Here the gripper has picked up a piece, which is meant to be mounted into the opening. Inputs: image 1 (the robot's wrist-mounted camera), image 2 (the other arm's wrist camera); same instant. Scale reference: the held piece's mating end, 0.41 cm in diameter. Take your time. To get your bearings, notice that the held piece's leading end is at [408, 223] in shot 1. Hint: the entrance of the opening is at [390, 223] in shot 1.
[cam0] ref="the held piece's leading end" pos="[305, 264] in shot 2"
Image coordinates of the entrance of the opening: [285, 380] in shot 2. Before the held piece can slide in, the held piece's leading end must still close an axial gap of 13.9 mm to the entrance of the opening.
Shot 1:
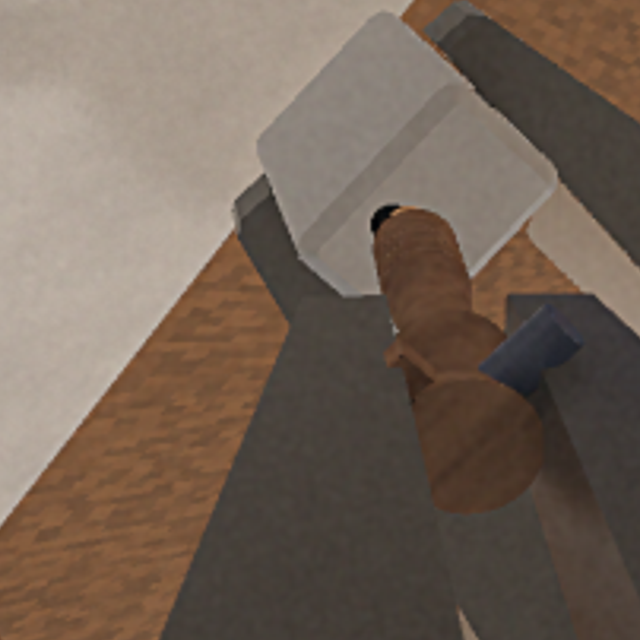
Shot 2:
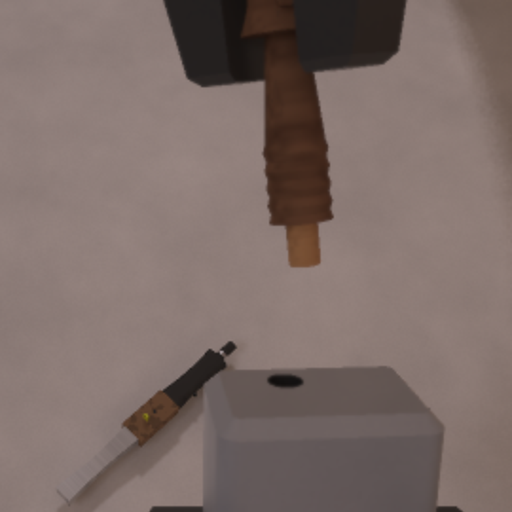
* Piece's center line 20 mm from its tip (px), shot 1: [434, 320]
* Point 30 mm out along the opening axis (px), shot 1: [468, 351]
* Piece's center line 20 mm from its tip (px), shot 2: [291, 105]
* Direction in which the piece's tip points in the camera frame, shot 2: [0.11, 0.97, 0.23]
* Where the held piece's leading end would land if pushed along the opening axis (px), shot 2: [300, 365]
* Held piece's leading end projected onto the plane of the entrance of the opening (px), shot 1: [377, 175]
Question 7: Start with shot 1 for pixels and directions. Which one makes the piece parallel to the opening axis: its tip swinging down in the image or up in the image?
Down
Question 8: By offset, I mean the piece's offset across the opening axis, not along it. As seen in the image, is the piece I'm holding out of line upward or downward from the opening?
upward
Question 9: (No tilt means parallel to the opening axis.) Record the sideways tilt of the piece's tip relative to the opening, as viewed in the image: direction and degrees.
Right, 8°
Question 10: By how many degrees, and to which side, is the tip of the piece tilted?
8° to the right
